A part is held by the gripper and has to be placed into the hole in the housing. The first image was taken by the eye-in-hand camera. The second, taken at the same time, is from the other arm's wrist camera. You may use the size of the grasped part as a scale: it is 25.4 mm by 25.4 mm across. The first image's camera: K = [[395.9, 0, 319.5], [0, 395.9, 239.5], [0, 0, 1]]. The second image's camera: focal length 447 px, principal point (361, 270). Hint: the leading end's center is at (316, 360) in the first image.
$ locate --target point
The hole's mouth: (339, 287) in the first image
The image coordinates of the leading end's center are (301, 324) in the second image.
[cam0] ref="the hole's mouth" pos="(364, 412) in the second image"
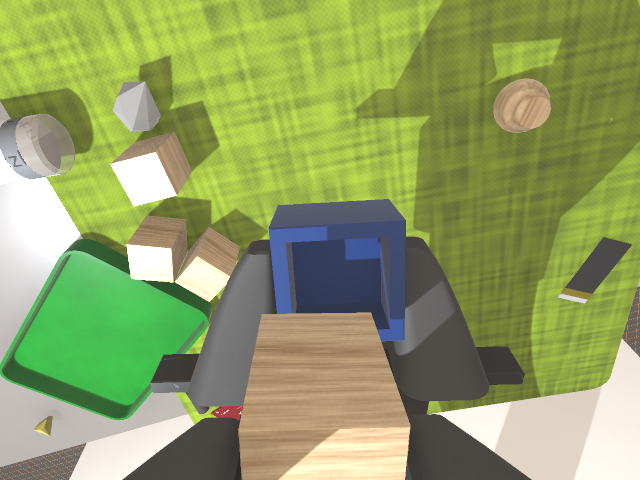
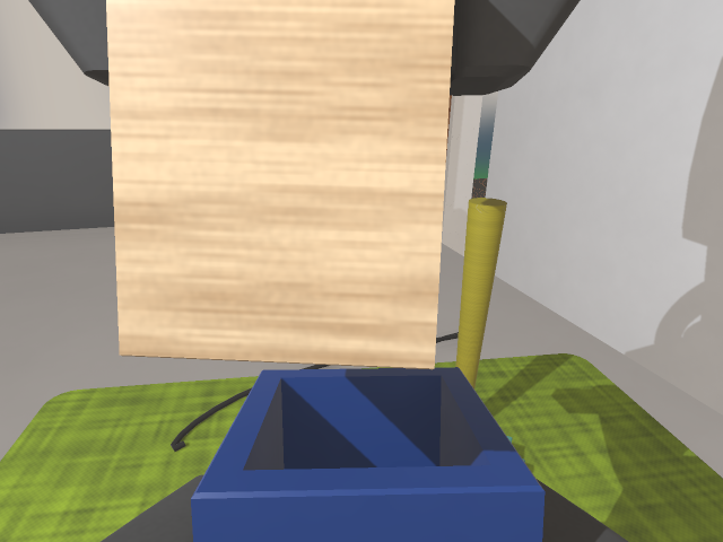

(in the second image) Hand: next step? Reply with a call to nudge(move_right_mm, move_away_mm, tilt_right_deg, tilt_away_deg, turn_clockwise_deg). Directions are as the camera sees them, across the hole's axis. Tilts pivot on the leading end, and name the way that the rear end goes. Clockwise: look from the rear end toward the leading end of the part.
nudge(7.4, 11.4, -2, 0, -4)
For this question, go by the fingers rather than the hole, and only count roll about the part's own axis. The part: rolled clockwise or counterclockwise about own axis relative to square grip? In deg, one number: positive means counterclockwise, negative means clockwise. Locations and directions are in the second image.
-1
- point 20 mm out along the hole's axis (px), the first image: (344, 325)
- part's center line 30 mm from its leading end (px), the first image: (322, 464)
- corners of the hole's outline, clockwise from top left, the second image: (281, 377), (441, 375), (491, 465), (242, 470)
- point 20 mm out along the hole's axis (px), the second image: (363, 269)
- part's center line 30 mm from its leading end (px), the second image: (306, 31)
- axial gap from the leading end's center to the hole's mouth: 15.6 mm
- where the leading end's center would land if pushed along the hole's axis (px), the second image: (305, 459)
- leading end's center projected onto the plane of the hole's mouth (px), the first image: (316, 326)
